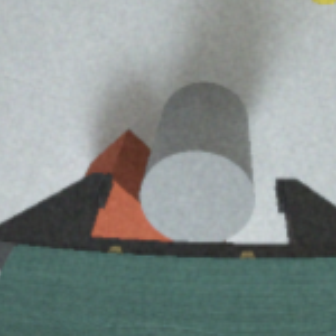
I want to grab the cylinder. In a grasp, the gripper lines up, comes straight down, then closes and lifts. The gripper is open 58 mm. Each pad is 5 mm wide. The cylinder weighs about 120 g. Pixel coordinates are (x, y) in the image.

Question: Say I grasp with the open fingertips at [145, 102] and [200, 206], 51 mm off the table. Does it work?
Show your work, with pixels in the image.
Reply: Way in: a finger hits the cylinder at [203, 239].
Answer: No.
